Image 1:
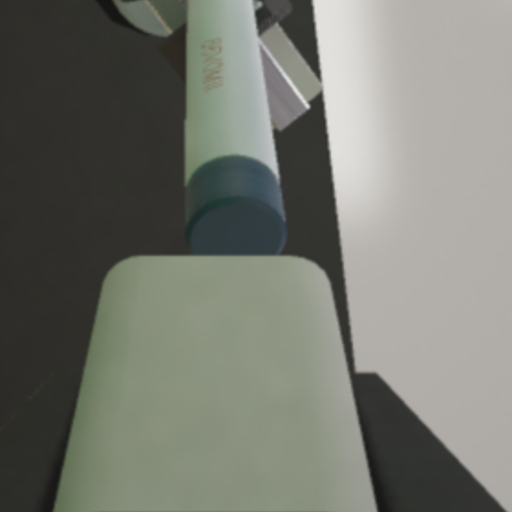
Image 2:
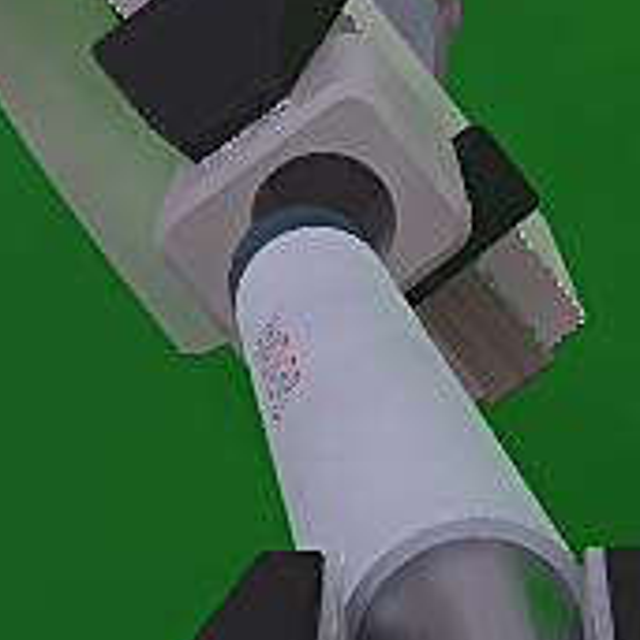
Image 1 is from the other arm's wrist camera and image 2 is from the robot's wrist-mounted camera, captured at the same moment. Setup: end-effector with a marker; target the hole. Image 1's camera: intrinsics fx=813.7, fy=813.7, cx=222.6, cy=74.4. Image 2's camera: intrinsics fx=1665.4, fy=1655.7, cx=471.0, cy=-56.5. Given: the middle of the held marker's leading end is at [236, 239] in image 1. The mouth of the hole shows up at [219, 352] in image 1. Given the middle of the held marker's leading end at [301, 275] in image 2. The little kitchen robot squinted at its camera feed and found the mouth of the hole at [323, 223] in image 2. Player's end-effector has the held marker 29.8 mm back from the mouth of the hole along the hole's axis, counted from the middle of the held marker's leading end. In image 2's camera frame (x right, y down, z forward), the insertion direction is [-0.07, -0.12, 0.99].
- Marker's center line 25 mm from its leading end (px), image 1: [230, 156]
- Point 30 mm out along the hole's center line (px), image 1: [219, 236]
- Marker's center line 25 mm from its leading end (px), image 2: [326, 331]
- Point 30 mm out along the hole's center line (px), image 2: [319, 291]
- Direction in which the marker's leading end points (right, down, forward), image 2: [-0.21, -0.05, 0.98]
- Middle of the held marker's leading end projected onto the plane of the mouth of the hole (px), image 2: [307, 209]
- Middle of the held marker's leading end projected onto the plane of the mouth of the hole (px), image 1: [240, 355]
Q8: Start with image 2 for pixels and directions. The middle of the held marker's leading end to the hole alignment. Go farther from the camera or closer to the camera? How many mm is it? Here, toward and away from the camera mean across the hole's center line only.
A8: 2 mm farther
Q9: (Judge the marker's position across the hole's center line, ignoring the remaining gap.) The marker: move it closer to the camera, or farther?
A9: Farther
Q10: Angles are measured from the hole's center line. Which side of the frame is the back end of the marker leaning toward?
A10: Right
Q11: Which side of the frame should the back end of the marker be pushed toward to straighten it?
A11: Left
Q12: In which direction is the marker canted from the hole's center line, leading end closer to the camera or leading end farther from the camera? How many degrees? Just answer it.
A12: 4° farther
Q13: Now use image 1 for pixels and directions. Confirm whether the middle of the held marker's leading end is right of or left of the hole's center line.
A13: Right
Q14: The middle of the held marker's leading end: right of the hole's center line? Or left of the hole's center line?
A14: Right
